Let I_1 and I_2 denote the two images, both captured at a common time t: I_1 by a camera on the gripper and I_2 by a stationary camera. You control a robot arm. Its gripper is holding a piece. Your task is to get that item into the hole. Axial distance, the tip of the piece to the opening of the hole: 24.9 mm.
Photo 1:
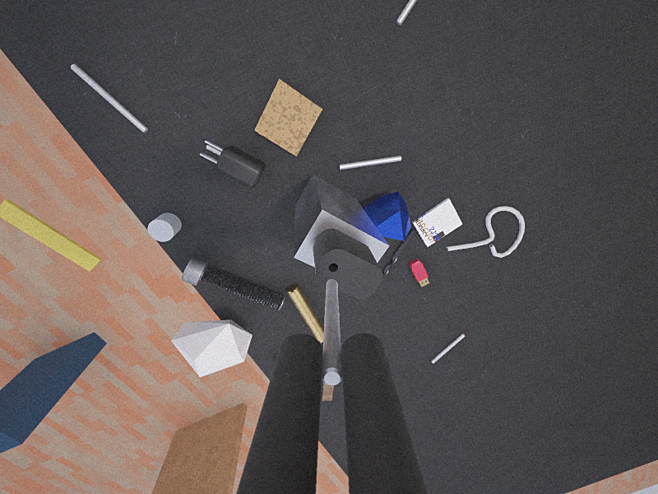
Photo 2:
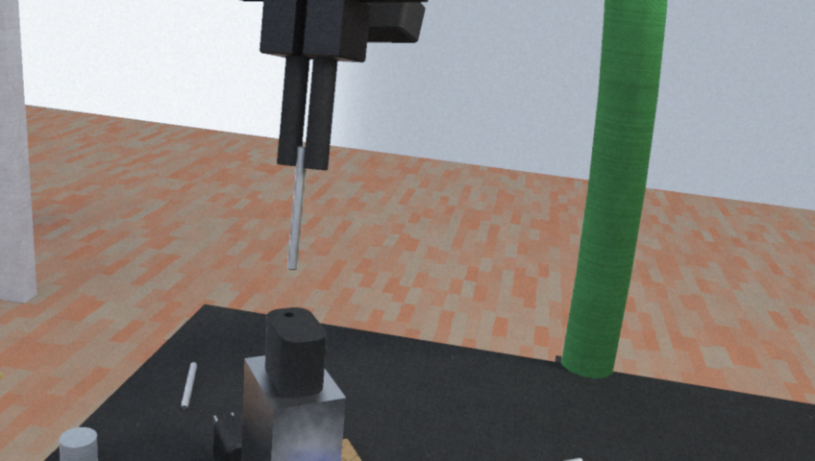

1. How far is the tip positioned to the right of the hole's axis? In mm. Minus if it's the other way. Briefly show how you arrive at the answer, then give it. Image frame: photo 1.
Tip at [331, 283], hole at [333, 267]
Gap along the axis ≈ 24.9 mm
Pushed straight in, it lands at [327, 260]
Its miss has a component of 4.6 px left
Scale that way ≈ 1.68 px/mm
Offset = 4.6 / 1.68 = 2.7 mm
=> -2.7

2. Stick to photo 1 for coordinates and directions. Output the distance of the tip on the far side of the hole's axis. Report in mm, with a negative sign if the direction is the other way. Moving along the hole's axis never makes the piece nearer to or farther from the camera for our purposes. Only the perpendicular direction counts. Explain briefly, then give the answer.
Photo 1: tip at [331, 283], hole at [333, 267]
Photo 2: tip at [292, 269], hole at [289, 314]
Let g be the gap along the axis, d the offset away from photo 1's camera, and s the offset to the right in photo 1
s ≈ -2.7 mm
In photo 1 it looks 7.7 mm out along the axis: 0.5 g + 0.87 d + 0.01 s = 7.7
In photo 2 it looks 25.1 mm out along the axis: 0.9 g - 0.38 d - 0.21 s = 25.1
Solving: g = 25.0 mm, d = -5.5 mm
=> -5.5

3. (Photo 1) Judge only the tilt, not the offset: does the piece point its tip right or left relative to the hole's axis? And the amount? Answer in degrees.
right, 4 degrees

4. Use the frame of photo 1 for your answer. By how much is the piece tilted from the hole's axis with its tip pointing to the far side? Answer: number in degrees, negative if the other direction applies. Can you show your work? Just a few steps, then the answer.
If it were straight, the piece would be seen about 33° from end-on
It's seen about 22° from end-on
Its rear end leans 33 - 22 = 11° to the near side, so its tip points to the far side
=> 11

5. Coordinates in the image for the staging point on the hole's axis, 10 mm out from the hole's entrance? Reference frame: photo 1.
[335, 276]

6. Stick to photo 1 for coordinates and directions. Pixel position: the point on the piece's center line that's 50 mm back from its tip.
[332, 340]

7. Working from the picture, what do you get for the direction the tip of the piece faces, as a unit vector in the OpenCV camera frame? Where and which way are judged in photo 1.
[-0.02, -0.24, 0.97]

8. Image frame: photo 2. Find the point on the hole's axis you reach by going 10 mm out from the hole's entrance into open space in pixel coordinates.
[290, 298]

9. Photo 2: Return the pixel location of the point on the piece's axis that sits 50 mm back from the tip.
[300, 179]

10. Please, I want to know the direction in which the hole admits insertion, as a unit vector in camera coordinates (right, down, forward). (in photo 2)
[-0.10, 0.94, 0.33]

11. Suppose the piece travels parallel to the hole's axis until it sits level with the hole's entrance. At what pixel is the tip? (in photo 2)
[290, 310]

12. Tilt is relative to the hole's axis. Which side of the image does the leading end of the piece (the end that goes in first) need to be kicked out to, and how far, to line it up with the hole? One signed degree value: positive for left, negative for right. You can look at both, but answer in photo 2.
-2°

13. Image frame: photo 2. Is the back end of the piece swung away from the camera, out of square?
Yes

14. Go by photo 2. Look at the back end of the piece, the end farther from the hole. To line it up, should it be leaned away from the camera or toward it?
Toward it
